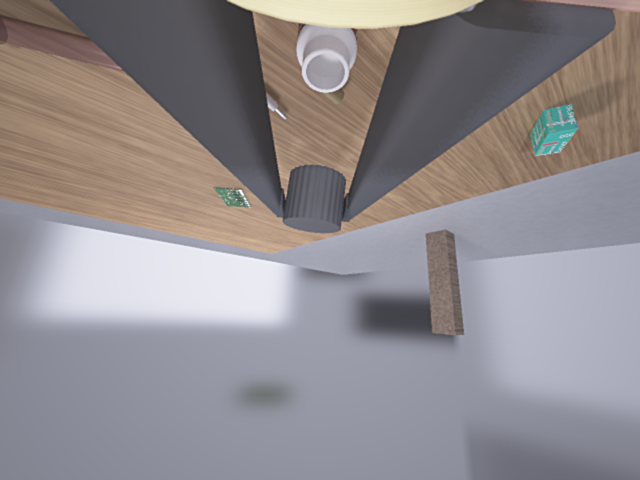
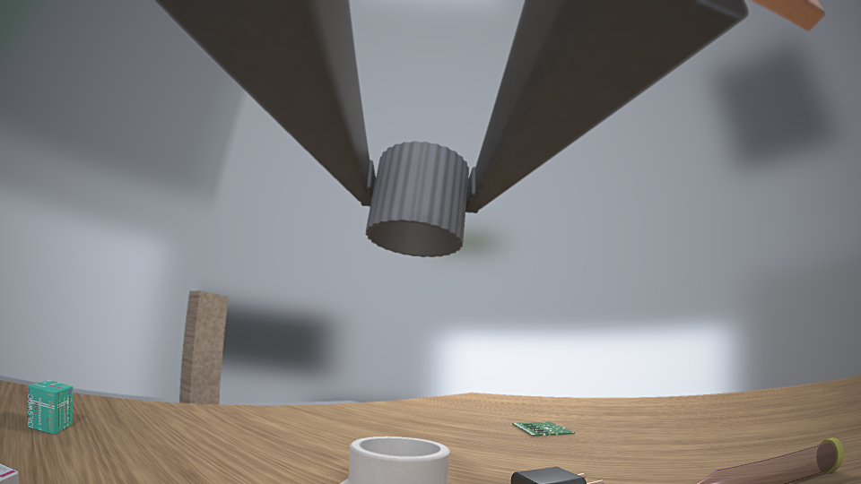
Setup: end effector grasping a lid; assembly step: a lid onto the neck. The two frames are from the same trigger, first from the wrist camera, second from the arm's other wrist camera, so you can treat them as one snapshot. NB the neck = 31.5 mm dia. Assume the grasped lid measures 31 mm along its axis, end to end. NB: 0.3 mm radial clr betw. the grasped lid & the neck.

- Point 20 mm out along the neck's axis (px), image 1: (324, 97)
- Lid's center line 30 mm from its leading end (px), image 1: (311, 224)
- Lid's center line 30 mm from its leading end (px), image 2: (423, 170)
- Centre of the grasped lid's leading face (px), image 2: (413, 240)
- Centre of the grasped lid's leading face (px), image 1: (318, 178)
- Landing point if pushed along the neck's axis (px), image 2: (402, 438)
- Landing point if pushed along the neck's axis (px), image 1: (323, 89)

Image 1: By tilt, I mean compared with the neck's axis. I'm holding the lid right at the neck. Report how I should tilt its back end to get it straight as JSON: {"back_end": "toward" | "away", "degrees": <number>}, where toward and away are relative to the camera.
{"back_end": "toward", "degrees": 5}

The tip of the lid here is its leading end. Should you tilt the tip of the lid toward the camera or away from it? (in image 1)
away
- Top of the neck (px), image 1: (325, 73)

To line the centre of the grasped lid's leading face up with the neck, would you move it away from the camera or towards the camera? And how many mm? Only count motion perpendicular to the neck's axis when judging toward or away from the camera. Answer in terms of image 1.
Towards, 12 mm

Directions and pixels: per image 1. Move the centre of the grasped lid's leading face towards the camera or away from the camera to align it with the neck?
Towards
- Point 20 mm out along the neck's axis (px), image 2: (403, 385)
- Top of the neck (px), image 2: (399, 446)
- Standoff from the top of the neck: 71 mm
